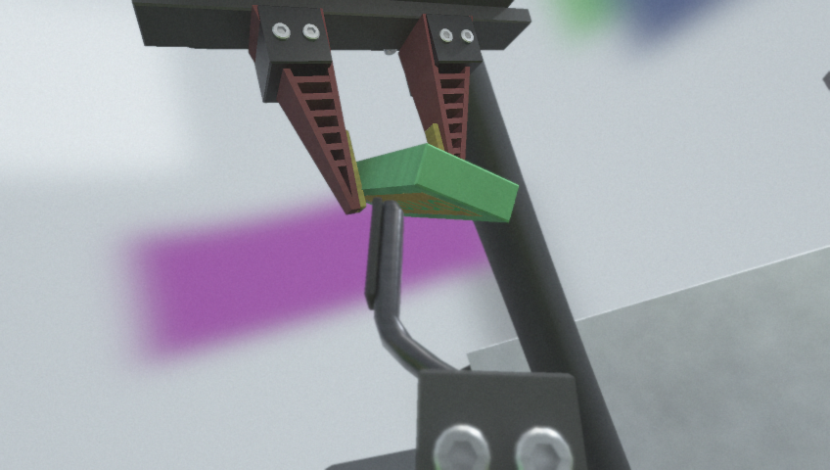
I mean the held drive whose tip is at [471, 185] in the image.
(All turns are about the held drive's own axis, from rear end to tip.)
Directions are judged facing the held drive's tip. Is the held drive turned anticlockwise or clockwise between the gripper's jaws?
clockwise
